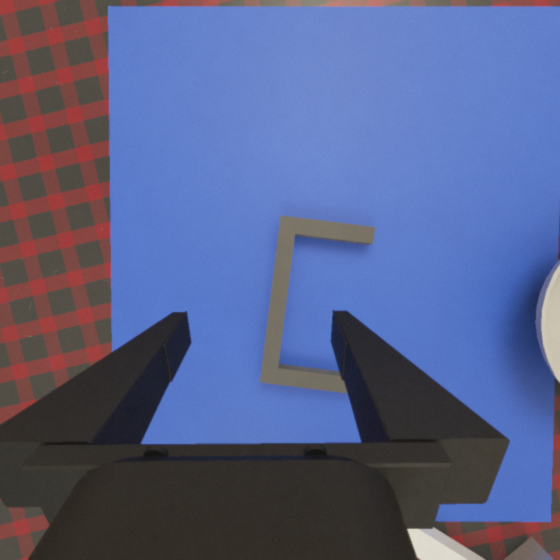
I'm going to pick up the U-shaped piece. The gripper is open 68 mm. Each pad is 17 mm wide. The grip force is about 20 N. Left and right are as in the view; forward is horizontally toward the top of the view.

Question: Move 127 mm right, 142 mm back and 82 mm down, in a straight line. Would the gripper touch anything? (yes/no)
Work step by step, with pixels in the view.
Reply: Path of the gripper's tip: [260, 326] to [432, 488]
Height above the table: 125 mm to 43 mm
Nothing is in the way.
Answer: no

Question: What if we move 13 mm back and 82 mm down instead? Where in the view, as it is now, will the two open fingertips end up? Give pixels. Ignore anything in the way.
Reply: [223, 323] and [312, 322]

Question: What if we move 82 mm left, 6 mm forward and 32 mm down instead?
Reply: [67, 306] and [182, 305]
